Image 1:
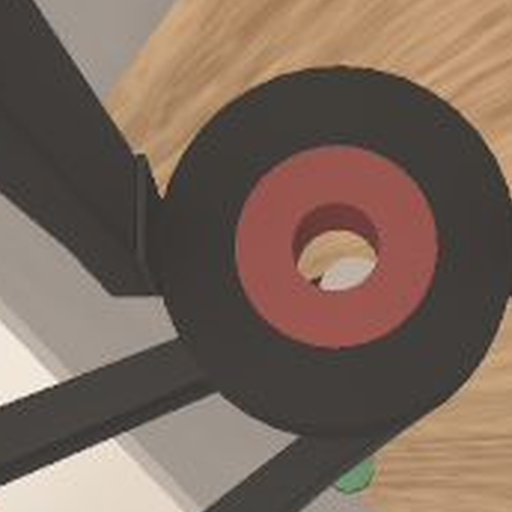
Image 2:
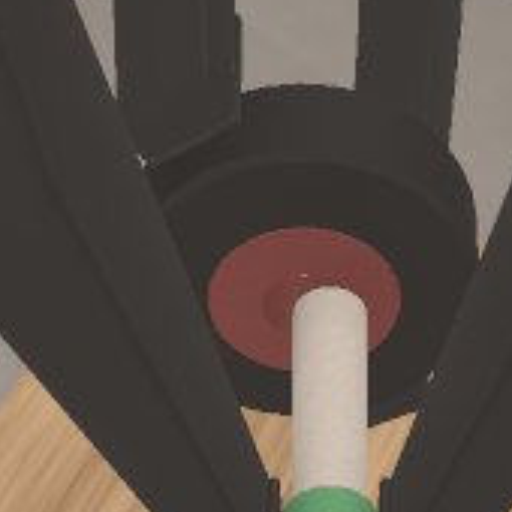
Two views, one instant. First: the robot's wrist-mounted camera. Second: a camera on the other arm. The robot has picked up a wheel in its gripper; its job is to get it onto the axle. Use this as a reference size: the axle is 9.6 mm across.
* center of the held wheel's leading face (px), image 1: x=338, y=271
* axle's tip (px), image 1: x=355, y=292
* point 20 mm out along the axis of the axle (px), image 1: x=357, y=238
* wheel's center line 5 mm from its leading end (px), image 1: x=336, y=258
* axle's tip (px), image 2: x=329, y=316
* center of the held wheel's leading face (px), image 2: x=304, y=306
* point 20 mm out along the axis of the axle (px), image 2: x=329, y=186
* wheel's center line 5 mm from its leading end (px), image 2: x=303, y=272
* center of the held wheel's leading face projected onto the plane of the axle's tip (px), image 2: x=304, y=311
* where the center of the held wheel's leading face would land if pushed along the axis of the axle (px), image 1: x=338, y=273
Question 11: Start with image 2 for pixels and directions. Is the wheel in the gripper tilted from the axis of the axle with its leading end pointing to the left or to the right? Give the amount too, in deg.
right, 0.8°
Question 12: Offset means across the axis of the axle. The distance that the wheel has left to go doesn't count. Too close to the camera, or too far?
Too close.
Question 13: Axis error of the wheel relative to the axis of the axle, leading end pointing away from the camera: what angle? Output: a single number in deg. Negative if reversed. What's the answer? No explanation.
1.6
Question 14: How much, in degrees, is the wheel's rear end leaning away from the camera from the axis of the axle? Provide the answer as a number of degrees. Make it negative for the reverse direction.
-1.6
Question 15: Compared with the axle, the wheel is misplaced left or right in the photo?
Left
